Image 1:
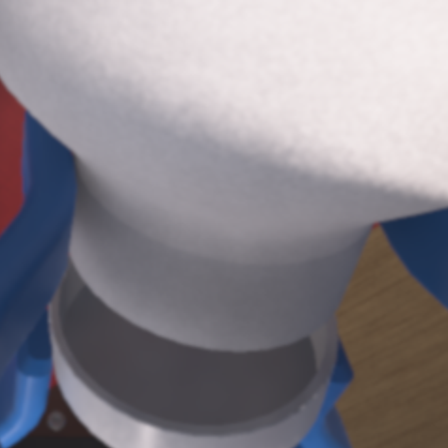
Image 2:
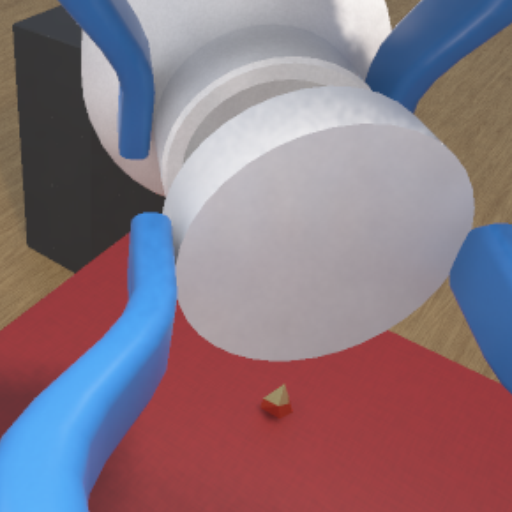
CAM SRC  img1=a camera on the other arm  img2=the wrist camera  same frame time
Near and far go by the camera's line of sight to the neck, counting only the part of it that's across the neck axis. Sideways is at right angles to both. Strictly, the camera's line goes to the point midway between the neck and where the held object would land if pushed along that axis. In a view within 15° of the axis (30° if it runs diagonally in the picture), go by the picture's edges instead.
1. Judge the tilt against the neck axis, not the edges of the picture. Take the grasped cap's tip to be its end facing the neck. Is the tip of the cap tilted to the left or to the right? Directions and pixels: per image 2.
The tip is tilted to the left.

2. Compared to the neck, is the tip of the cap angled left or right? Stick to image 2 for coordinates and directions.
Left.

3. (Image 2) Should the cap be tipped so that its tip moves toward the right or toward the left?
Its tip should move toward the right.

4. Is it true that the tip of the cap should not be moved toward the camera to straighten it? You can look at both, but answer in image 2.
Yes

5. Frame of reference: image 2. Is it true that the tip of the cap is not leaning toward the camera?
No
